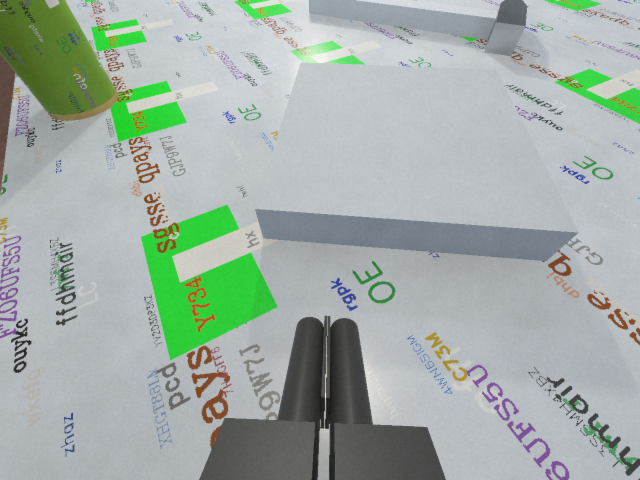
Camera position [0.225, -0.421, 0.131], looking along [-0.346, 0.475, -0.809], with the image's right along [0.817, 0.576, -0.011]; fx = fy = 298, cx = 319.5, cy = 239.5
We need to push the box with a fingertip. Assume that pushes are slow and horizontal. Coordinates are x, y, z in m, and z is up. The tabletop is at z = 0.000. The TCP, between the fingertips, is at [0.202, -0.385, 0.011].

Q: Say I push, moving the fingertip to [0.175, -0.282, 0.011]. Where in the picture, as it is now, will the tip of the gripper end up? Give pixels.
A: [386, 166]

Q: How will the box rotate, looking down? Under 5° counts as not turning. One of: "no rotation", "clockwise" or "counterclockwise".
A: no rotation

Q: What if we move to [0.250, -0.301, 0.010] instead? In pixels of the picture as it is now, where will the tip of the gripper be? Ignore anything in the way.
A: [504, 246]

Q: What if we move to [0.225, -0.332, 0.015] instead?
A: [434, 259]

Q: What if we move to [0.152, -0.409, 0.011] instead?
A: [199, 308]

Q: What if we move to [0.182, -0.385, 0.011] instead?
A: [289, 301]

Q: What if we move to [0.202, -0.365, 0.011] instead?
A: [352, 291]
